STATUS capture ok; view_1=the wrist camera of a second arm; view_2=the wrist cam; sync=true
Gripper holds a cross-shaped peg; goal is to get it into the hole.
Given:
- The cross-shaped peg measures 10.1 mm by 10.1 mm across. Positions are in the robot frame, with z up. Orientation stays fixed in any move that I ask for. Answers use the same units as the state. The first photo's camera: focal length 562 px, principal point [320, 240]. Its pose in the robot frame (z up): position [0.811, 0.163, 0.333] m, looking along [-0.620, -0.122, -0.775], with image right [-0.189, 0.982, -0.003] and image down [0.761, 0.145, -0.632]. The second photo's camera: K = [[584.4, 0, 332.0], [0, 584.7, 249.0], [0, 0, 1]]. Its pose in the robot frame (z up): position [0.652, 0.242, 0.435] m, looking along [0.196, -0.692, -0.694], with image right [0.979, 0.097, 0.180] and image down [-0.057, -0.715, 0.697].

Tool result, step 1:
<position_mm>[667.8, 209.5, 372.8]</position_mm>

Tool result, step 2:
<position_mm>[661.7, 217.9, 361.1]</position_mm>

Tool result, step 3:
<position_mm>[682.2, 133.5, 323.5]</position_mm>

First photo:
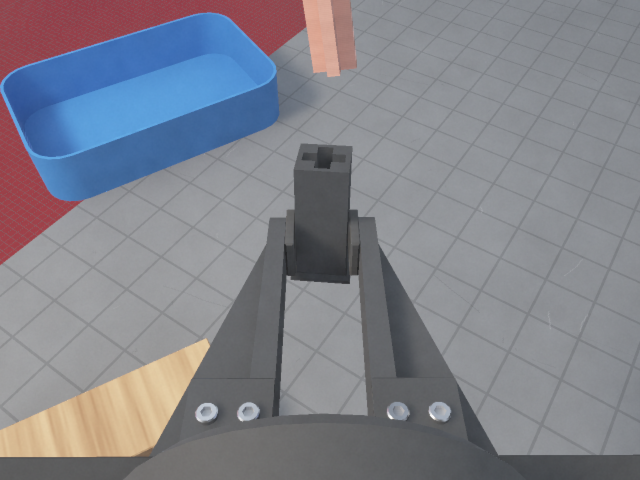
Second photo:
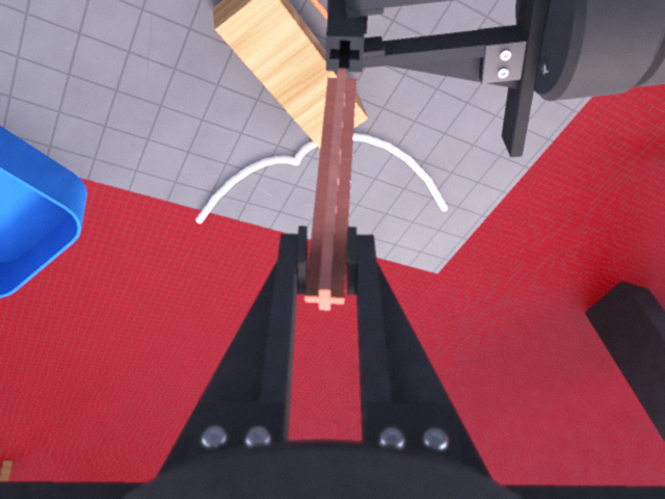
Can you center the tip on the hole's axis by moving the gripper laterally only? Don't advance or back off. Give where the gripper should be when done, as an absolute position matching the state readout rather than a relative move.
[682.5, 131.0, 323.5]
